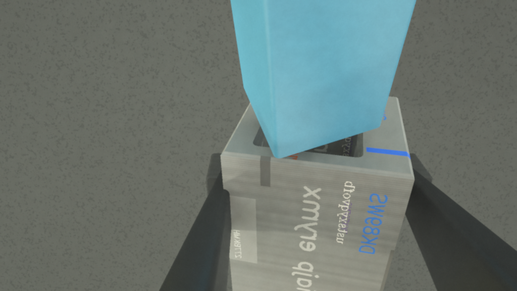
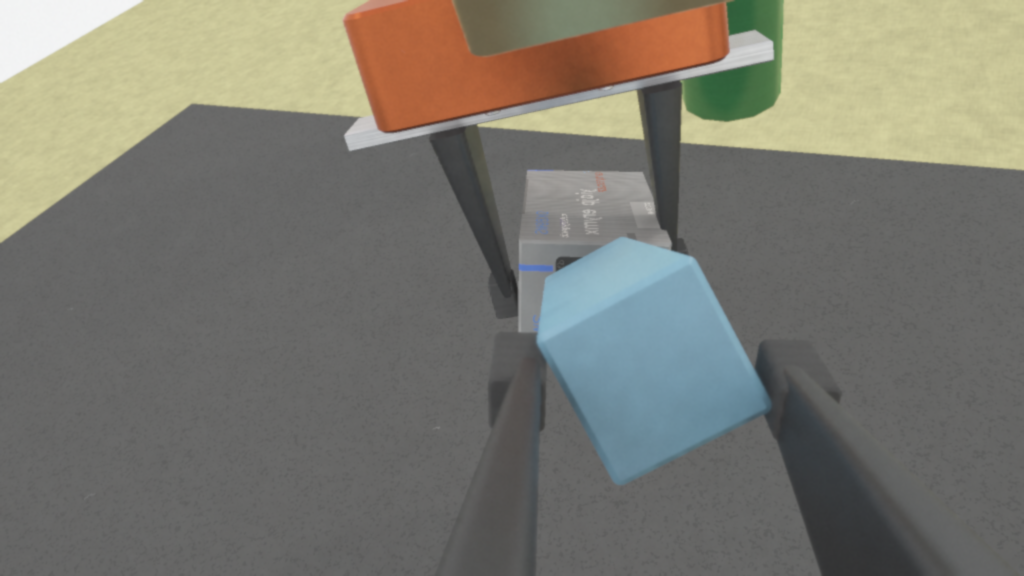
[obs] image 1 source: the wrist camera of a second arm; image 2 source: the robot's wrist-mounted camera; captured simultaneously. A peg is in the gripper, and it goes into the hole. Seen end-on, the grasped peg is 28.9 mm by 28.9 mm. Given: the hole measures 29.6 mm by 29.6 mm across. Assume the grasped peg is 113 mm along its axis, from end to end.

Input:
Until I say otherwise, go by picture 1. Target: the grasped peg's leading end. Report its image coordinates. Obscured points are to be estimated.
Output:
[307, 106]
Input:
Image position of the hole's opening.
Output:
[311, 124]
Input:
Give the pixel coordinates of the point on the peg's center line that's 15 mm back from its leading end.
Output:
[309, 64]
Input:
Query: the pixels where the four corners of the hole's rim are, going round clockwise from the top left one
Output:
[272, 98], [362, 106], [363, 158], [251, 145]
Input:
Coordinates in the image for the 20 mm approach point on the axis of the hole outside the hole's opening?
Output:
[316, 59]
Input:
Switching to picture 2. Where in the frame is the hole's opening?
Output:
[599, 298]
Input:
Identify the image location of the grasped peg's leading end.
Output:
[605, 296]
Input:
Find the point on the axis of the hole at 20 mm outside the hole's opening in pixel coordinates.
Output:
[602, 327]
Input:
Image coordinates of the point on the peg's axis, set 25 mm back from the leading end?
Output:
[611, 306]
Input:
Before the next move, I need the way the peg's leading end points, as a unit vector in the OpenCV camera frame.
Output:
[0.06, -0.10, 0.99]
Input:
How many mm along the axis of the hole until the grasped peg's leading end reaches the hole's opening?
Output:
8.0 mm
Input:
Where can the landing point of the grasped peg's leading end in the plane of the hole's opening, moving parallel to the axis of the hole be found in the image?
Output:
[603, 285]
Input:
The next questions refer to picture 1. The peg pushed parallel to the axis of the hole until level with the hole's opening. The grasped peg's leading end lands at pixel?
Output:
[305, 131]
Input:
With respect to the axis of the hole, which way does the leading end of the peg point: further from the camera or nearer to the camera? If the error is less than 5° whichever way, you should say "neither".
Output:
Further
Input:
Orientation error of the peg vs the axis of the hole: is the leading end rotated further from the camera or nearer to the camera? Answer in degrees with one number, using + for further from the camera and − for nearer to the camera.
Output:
19
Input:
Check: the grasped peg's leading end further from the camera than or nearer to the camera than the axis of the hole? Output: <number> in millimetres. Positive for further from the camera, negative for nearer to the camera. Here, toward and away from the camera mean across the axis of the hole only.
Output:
-4.6
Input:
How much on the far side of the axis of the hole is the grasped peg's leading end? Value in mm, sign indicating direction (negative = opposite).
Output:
-4.6
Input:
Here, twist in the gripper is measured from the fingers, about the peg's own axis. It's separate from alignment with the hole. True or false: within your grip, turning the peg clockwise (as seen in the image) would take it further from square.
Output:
False
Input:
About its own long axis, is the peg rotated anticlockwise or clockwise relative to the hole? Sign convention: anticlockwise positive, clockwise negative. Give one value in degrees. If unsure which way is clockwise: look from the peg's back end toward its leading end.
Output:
30
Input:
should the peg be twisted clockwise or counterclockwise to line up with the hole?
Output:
clockwise
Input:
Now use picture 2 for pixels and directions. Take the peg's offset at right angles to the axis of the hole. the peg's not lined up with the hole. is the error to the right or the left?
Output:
to the right
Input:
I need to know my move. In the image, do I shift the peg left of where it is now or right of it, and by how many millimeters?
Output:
Left of it, 2.0 mm
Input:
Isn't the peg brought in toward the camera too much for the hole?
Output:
Yes
